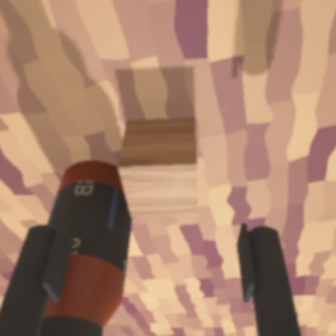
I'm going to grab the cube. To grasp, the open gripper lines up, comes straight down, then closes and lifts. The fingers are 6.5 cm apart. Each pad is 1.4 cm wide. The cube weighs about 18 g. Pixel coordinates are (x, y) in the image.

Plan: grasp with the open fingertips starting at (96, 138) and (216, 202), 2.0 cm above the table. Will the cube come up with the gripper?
Yes.
